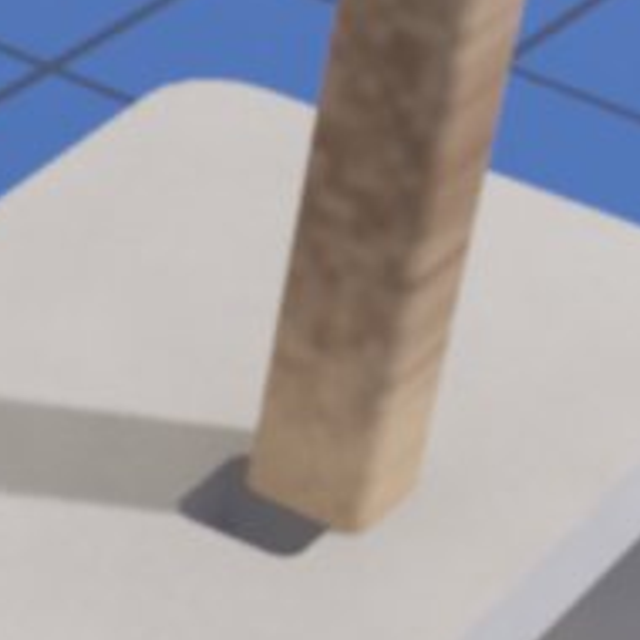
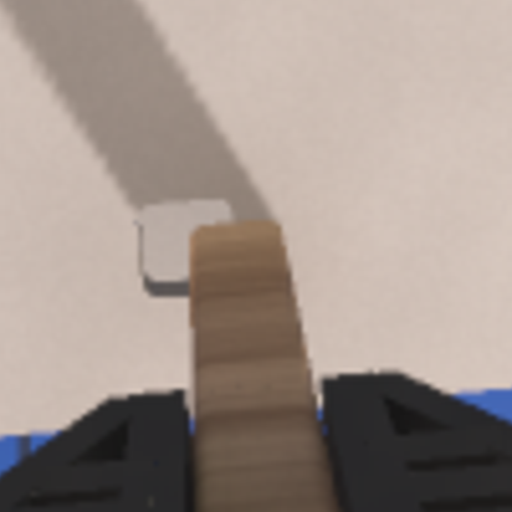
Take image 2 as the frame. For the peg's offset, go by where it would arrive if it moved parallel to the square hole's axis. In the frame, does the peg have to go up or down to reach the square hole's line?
It has to go up in the frame.
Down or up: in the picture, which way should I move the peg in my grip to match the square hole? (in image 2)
up
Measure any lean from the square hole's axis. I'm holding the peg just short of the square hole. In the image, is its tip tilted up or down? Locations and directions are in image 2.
Up
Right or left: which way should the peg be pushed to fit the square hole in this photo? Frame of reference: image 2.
It should be pushed to the left.
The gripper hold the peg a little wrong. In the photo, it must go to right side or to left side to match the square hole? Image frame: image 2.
Left side
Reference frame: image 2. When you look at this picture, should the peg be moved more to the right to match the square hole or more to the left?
left
